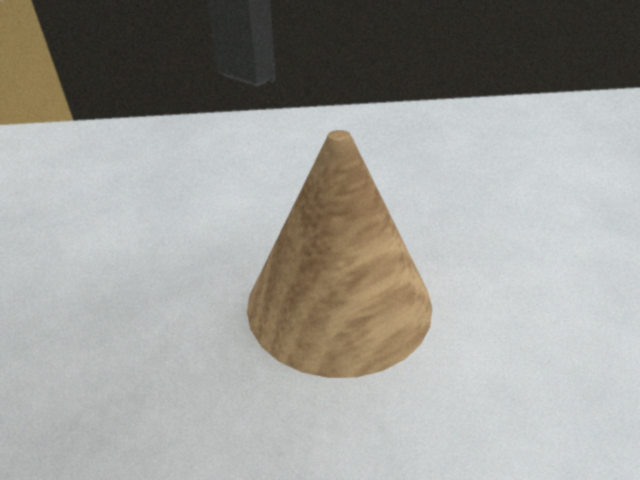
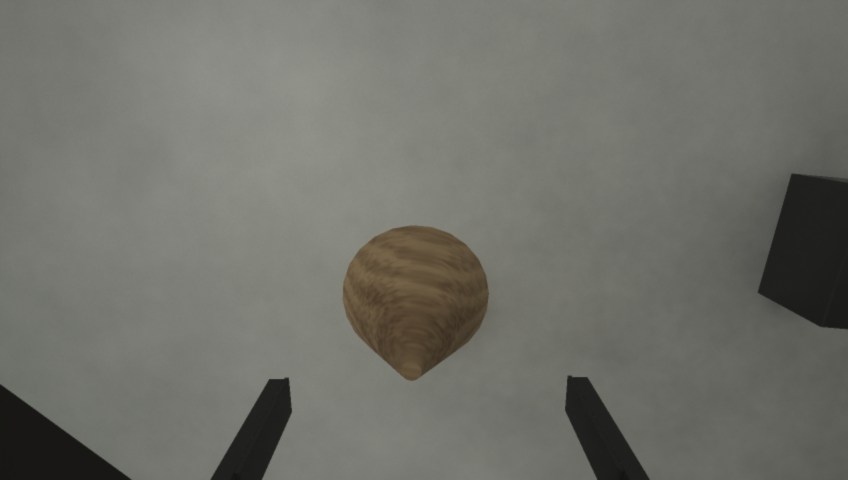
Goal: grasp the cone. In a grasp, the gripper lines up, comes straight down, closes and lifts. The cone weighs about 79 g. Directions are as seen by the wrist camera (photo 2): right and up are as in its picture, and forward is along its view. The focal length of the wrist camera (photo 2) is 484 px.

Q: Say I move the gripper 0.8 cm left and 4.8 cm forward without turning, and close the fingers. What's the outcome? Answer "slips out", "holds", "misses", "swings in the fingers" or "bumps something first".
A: holds

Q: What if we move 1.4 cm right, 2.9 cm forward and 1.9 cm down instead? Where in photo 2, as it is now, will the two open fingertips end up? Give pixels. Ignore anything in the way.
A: (351, 421) and (580, 419)

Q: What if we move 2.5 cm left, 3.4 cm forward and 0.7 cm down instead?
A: (246, 385) and (469, 383)

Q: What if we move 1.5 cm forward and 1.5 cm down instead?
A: (303, 427) and (552, 425)
